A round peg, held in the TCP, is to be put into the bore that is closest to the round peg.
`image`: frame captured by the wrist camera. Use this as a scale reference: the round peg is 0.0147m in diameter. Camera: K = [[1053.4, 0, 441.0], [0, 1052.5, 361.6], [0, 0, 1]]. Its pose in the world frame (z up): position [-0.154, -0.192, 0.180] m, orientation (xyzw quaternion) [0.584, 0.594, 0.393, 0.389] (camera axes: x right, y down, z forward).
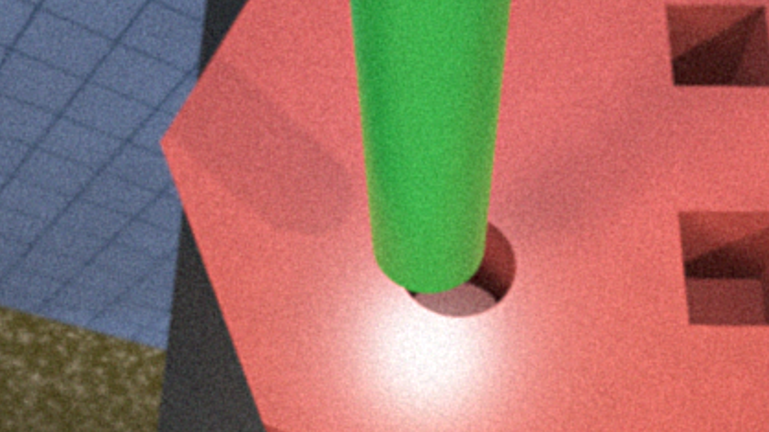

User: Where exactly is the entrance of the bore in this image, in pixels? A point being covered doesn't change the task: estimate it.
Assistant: (457, 264)

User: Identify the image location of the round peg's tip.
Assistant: (428, 250)

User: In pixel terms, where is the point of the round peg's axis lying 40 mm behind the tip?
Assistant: (429, 50)

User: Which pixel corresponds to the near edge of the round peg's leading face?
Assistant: (426, 286)

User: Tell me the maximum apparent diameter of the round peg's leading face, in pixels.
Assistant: 81 px

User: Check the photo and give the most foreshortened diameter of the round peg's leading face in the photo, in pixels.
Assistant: 71 px

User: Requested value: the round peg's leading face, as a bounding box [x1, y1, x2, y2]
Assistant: [388, 215, 468, 286]

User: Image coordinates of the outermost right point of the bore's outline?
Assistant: (516, 266)

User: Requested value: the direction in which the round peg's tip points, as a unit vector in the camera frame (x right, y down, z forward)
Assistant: [-0.02, 0.39, 0.92]

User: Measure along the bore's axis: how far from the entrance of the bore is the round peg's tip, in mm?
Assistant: 15.7 mm

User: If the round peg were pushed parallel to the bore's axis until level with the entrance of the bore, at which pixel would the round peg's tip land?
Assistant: (427, 302)

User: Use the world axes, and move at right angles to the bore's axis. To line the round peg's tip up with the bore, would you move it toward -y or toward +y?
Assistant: +y

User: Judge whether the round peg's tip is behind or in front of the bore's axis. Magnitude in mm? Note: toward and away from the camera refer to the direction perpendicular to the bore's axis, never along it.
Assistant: in front, 6.4 mm

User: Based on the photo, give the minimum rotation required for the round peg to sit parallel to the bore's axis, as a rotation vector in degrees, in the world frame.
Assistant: [0, 0, 0]

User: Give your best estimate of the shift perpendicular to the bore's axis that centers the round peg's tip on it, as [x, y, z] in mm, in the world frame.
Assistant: [0.0, 4.3, -6.3]

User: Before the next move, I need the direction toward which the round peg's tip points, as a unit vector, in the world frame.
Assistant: [1.00, 0.00, 0.00]

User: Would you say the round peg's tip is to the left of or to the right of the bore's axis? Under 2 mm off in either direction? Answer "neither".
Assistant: left

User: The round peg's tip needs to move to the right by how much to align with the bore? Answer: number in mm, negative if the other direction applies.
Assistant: 4.1

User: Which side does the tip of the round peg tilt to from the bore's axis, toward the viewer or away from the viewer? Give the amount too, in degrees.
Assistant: 0°

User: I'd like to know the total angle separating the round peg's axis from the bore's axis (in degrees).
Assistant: 0°
